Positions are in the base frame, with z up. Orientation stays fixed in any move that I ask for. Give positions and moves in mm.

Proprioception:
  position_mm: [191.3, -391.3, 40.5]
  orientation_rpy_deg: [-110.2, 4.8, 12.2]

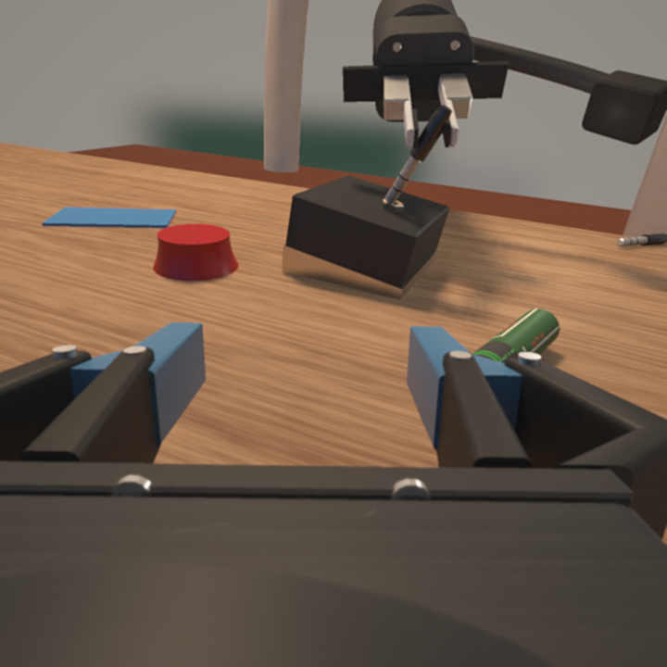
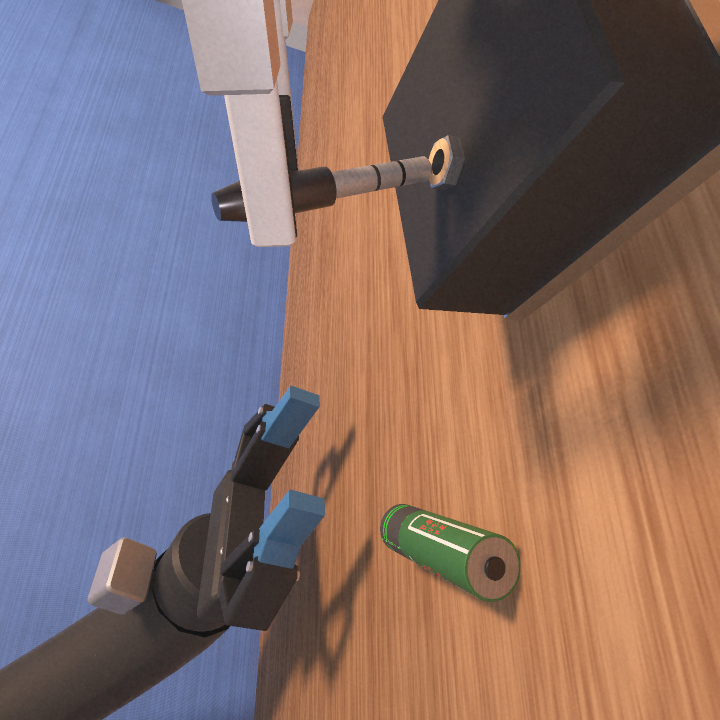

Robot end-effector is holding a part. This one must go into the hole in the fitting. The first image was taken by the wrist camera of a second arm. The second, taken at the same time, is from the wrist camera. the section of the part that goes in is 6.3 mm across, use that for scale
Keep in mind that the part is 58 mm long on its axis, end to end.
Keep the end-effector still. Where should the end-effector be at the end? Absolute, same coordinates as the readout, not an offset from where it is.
[191.3, -391.3, 40.5]
